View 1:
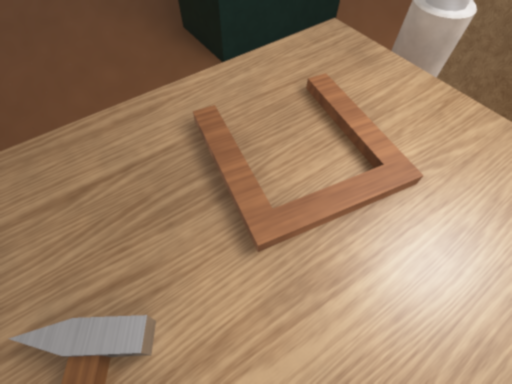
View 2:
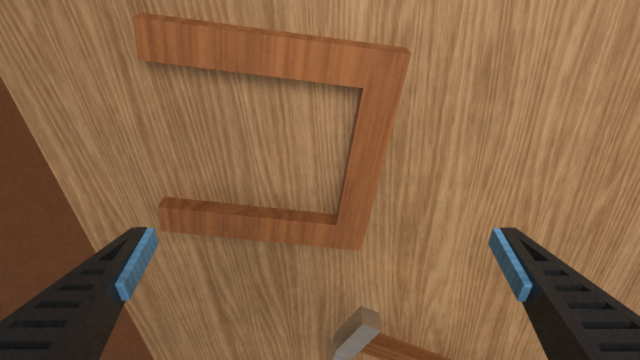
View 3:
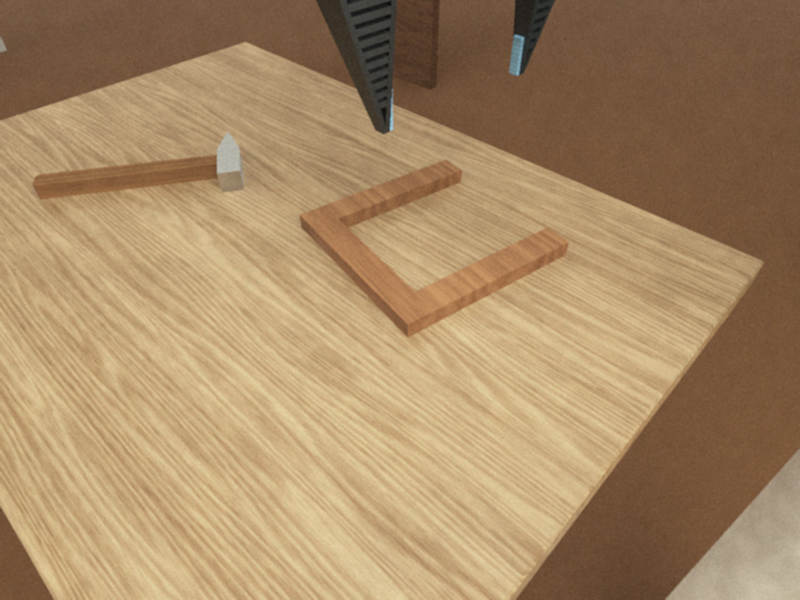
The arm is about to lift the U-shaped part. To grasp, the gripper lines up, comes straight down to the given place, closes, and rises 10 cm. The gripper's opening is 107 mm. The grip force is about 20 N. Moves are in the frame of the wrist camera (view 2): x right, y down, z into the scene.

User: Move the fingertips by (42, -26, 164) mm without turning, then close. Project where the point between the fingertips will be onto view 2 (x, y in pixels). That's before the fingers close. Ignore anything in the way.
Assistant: (377, 168)

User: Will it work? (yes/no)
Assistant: yes

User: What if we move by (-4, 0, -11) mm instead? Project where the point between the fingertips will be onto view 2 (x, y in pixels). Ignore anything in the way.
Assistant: (308, 240)

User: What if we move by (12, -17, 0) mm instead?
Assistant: (359, 180)
